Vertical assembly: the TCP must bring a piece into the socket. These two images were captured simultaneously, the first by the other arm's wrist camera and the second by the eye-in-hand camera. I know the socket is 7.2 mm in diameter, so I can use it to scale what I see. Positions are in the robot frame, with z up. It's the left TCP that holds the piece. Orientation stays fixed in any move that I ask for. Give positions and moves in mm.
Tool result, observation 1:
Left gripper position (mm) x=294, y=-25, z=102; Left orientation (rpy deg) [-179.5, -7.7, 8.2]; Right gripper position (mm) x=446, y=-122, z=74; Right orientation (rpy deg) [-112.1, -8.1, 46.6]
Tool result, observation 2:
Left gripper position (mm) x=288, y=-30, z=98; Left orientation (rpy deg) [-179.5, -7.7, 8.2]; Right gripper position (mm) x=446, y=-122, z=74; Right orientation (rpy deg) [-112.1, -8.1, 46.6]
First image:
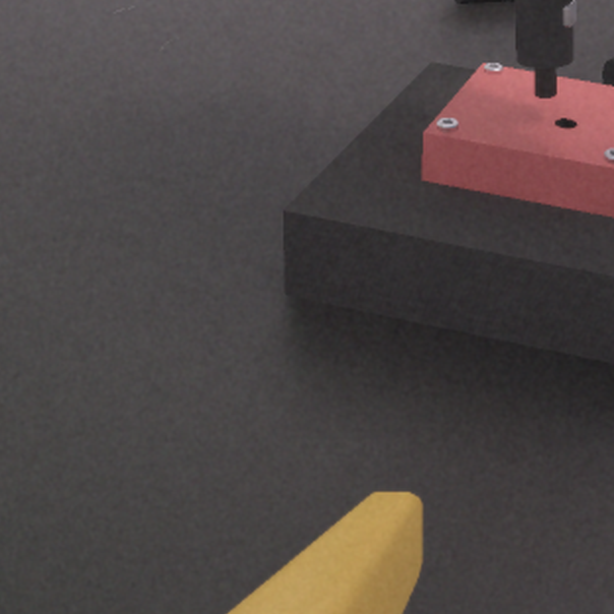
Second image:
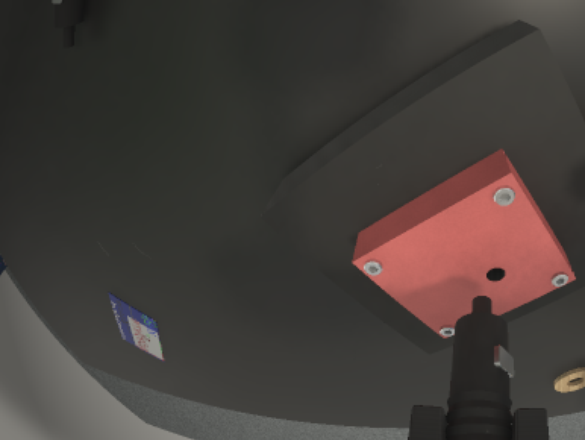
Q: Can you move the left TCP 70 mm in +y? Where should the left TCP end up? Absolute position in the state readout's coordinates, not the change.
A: x=288, y=40, z=98

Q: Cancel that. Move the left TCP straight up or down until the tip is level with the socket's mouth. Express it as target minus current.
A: x=0, y=0, z=-9

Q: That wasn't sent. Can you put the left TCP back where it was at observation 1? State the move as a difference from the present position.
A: x=6, y=5, z=4
